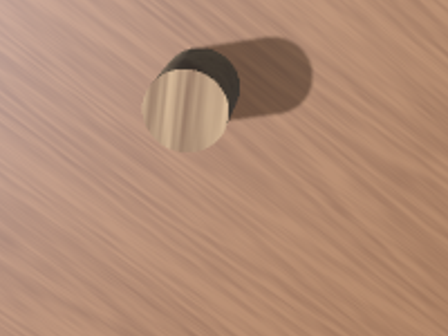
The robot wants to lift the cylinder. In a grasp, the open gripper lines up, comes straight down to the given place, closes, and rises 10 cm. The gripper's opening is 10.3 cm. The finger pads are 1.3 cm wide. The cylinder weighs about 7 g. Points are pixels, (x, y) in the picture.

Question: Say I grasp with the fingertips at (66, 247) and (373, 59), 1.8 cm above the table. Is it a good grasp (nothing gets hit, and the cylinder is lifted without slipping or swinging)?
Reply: No
